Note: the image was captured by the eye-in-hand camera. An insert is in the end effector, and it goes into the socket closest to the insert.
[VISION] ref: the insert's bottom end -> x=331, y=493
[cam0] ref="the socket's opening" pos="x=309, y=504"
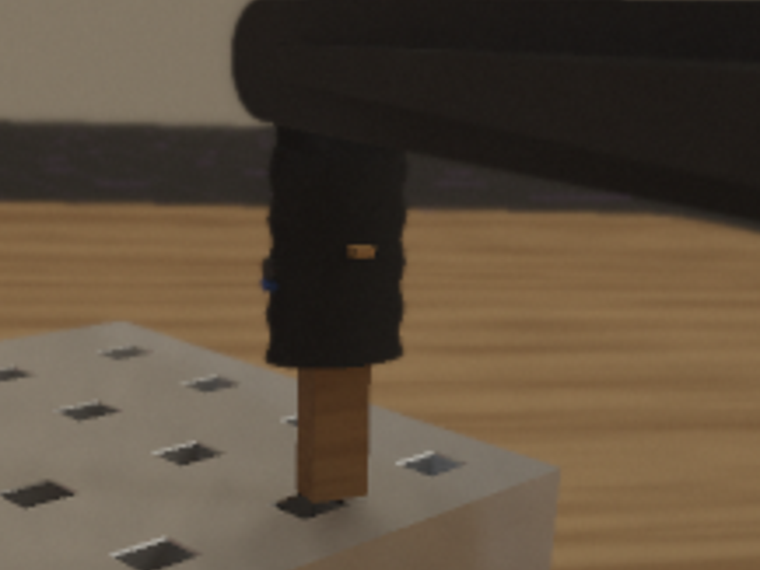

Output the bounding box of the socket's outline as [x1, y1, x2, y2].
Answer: [270, 490, 347, 518]
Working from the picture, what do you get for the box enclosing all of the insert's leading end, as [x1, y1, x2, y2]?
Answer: [295, 484, 367, 503]
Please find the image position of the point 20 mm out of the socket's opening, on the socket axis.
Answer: x=329, y=276
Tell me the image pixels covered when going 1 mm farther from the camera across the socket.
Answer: 4.3
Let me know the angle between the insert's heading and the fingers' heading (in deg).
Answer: 90°
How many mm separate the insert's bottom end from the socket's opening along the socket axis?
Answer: 0.3 mm
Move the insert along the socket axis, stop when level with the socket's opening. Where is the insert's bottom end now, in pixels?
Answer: x=331, y=497
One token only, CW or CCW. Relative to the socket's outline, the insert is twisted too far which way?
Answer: CW
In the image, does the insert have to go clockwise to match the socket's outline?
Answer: No.
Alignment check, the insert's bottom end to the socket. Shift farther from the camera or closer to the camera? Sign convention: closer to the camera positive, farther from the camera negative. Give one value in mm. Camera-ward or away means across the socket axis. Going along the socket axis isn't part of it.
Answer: +2.5
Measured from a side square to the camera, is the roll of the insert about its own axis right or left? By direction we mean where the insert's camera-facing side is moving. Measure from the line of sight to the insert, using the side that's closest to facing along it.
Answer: Right
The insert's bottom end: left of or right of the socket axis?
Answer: Right
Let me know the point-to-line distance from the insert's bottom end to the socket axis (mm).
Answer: 3.0 mm
